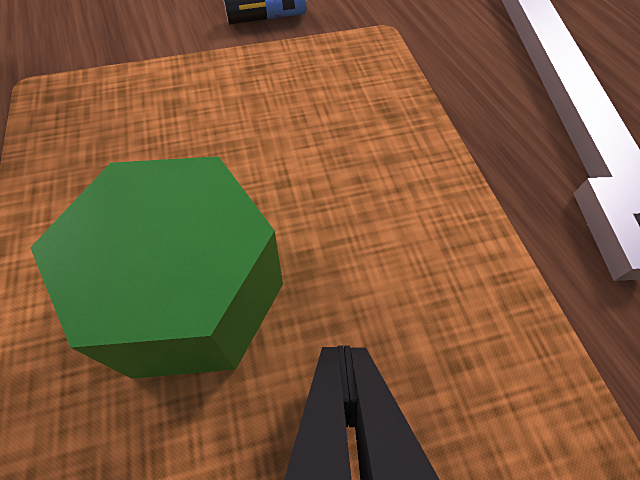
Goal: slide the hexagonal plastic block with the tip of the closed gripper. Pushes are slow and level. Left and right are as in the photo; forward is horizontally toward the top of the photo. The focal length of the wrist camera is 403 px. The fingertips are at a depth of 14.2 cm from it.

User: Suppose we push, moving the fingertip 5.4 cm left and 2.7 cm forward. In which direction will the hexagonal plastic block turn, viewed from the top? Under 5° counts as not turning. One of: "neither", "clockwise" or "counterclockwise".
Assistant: neither

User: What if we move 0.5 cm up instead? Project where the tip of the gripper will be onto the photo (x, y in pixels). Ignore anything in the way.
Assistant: (344, 353)

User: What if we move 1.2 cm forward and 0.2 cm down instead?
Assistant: (342, 326)
